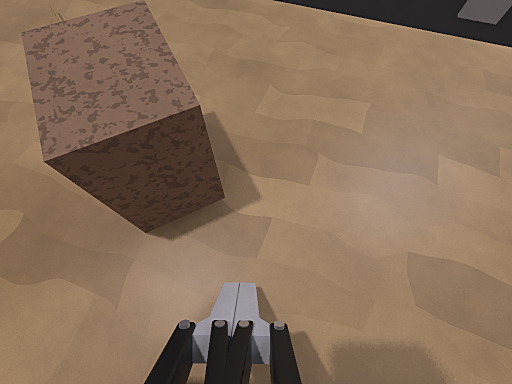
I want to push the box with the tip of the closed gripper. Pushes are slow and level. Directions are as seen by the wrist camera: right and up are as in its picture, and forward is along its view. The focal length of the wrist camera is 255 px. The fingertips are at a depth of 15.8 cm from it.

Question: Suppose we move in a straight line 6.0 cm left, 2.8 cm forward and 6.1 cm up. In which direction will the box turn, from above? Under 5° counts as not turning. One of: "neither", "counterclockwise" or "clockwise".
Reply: clockwise

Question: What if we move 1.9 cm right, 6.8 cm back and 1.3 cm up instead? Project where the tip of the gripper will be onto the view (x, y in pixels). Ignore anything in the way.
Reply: (279, 330)

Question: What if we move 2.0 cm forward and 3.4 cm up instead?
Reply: (241, 232)

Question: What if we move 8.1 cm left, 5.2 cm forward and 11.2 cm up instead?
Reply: (144, 131)
